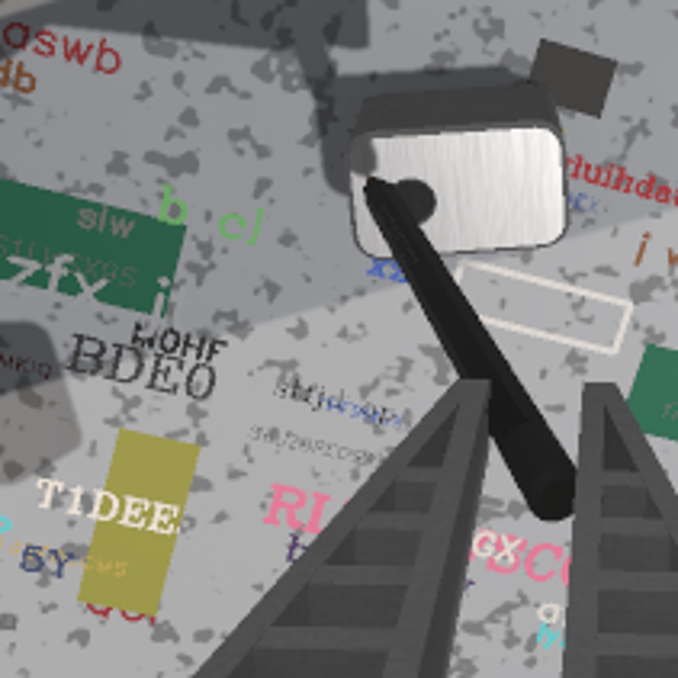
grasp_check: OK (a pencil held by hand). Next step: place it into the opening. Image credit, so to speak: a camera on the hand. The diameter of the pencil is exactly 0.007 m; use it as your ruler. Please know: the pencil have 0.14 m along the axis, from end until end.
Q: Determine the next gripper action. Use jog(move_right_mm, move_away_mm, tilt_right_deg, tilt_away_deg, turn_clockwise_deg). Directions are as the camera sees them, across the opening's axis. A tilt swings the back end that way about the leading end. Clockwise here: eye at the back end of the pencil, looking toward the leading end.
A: jog(10.1, 4.9, -13, 5, 0)
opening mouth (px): [411, 202]
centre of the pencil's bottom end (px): [368, 177]
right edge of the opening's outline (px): [433, 206]
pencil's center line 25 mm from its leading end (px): [388, 210]
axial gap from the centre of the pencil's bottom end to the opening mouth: 3 mm
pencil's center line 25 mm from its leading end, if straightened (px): [358, 215]
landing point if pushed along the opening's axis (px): [370, 172]
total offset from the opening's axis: 11 mm
